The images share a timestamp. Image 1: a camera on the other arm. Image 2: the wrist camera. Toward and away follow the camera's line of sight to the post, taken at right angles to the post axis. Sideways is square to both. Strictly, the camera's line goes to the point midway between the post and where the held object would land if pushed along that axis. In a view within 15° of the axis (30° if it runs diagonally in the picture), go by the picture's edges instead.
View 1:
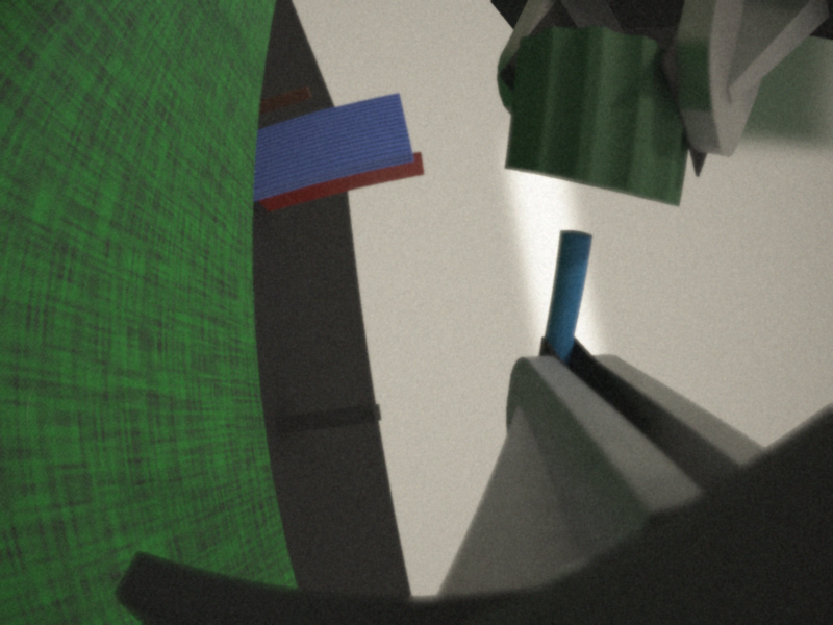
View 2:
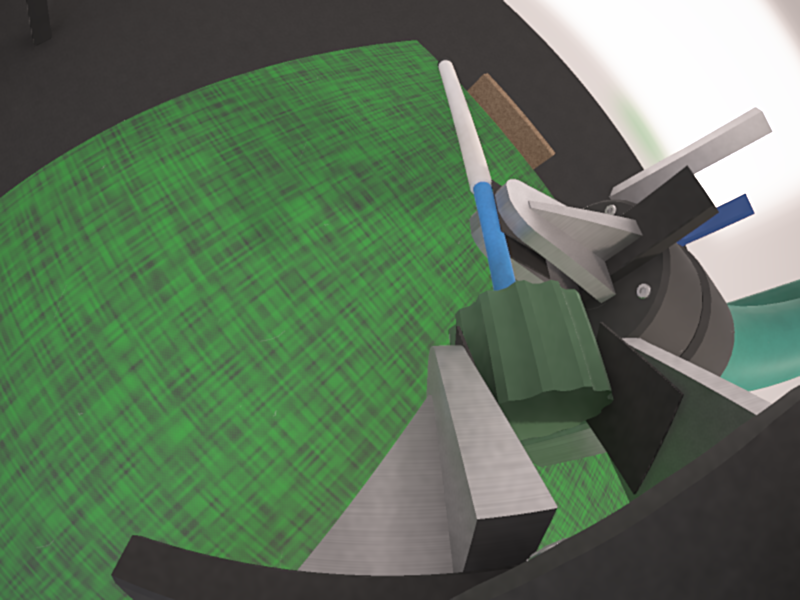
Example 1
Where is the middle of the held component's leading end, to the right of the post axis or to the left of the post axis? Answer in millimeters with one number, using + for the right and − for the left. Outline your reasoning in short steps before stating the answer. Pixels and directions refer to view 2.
Leading end at (517, 324), post at (507, 299)
Gap along the axis ≈ 8.0 mm
Pushed straight on, it lands at (510, 292)
Its miss has a component of 4.7 px to the right
Scale that way ≈ 4.34 px/mm
Offset = 4.7 / 4.34 = 1.1 mm
=> 1.1
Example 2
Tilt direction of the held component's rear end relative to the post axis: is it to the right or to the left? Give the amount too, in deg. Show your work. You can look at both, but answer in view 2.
Leading end at (517, 324)
20 mm back along its center line: (536, 413)
If it were straight, that would be at (532, 416)
The difference has a component of 4.7 px to the right
At about 5.21 px/mm, that's 4.7 / 5.21 = 0.9 mm
Its rear end leans asin(0.9 / 20) = 3° that way, so its leading end points to the left
=> Right, 3 degrees
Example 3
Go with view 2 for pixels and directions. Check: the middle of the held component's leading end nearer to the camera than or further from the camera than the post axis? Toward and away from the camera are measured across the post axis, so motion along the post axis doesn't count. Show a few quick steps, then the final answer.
View 2: leading end at (517, 324), post at (507, 299)
View 1: leading end at (591, 185), post at (576, 233)
Let g be the gap along the axis, d the offset away from view 2's camera, and s the offset to the right in view 2
s ≈ 1.1 mm
In view 2 it looks 5.5 mm out along the axis: 0.87 g + 0.49 d = 5.5
In view 1 it looks 8.3 mm out along the axis: 0.98 g - 0.18 d - 0.04 s = 8.3
Solving: g = 8.0 mm, d = -2.9 mm
=> Nearer
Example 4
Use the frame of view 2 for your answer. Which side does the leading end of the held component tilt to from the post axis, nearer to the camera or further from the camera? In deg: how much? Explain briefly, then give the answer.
If it were straight, the held component would be seen about 64° from end-on
It's seen about 59° from end-on
Its rear end leans 64 - 59 = 5° nearer to the camera, so its leading end points further from the camera
=> Further, 5 degrees
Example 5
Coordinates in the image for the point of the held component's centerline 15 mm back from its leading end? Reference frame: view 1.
(603, 97)
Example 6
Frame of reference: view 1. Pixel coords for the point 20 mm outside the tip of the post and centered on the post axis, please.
(586, 109)
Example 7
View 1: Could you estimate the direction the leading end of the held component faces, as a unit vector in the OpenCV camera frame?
[-0.10, 0.92, 0.38]
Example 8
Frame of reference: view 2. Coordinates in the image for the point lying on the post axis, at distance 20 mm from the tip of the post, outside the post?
(521, 382)
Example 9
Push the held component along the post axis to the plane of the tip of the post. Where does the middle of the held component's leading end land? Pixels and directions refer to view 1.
(586, 232)
